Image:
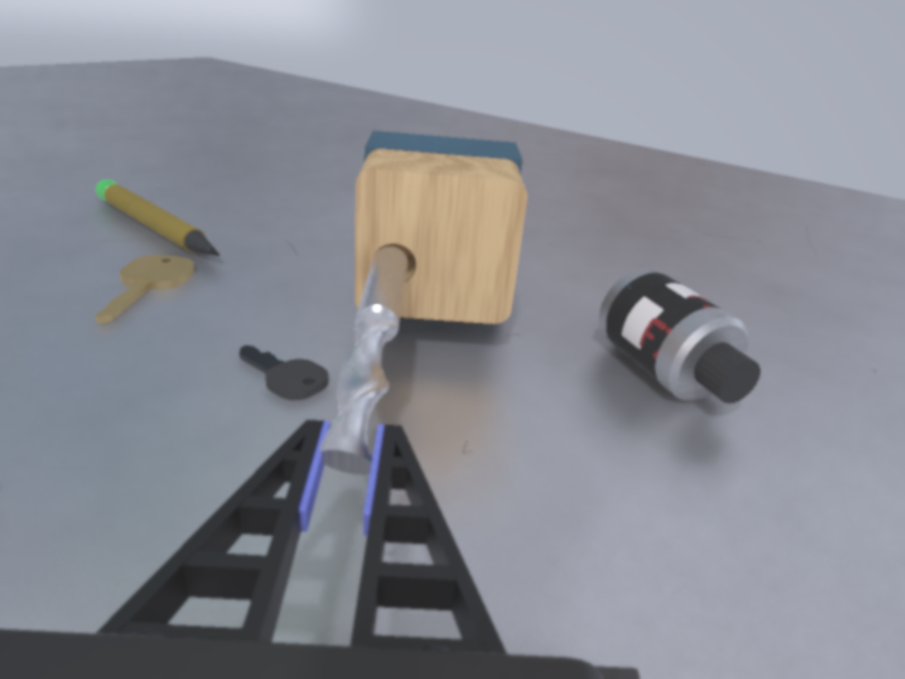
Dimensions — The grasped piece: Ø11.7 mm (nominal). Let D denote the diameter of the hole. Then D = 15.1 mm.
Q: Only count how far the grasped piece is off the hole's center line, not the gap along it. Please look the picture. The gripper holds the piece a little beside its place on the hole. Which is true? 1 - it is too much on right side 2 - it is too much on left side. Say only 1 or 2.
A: 2
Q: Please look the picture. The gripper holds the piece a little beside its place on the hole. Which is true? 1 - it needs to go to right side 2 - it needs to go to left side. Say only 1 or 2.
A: 1
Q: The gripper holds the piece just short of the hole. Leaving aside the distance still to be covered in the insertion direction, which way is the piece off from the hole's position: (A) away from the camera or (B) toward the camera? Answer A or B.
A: B
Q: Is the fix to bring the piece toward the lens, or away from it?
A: Away from the lens, 3.1 mm.
